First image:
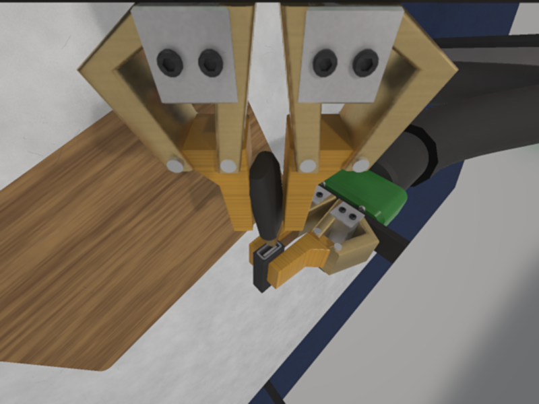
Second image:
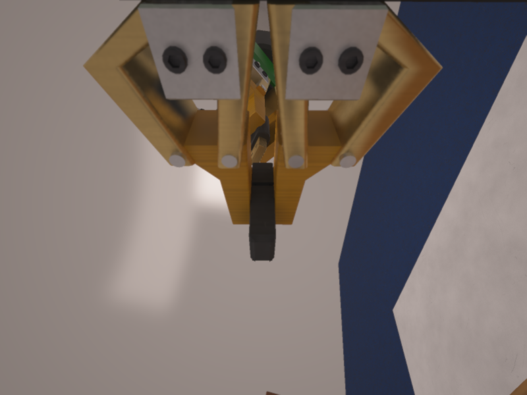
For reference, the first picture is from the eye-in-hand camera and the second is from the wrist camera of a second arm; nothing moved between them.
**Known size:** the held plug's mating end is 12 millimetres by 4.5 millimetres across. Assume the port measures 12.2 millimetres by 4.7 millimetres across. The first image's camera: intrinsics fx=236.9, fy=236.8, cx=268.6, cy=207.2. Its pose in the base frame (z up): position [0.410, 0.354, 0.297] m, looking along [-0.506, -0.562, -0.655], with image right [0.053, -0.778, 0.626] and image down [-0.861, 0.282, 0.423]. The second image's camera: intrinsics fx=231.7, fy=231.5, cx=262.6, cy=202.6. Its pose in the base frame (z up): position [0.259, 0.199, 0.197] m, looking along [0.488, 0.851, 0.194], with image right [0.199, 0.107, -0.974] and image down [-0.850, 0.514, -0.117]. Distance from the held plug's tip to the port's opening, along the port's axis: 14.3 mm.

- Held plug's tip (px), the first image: [274, 236]
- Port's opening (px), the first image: [269, 249]
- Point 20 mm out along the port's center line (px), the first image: [271, 226]
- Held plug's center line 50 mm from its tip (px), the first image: [261, 167]
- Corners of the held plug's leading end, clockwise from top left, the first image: [274, 225], [282, 227], [274, 247], [266, 245]
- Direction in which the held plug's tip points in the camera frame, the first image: [0.11, 0.57, 0.82]
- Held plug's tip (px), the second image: [257, 156]
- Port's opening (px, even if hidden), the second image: [262, 176]
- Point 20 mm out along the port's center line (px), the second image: [262, 150]
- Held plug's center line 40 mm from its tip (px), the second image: [258, 130]
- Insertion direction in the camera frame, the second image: [0.00, 0.75, -0.66]
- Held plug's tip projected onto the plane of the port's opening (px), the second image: [257, 175]
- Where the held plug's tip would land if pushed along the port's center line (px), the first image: [273, 251]
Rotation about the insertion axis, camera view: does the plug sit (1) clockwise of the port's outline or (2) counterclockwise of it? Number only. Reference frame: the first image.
2
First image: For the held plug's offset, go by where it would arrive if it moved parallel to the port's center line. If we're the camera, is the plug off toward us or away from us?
toward us
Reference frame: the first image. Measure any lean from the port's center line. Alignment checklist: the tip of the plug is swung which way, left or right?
right
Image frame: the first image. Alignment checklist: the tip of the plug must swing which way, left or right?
left
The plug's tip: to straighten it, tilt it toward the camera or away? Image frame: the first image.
Toward, by 10°.
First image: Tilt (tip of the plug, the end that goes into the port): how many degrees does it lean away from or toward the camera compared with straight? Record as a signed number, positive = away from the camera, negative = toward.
10°
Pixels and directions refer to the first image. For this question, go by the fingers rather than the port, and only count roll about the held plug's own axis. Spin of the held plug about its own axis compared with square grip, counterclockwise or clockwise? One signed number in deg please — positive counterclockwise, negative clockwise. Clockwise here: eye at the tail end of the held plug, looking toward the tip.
-21
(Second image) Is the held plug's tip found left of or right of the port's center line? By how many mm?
Left, 2 mm
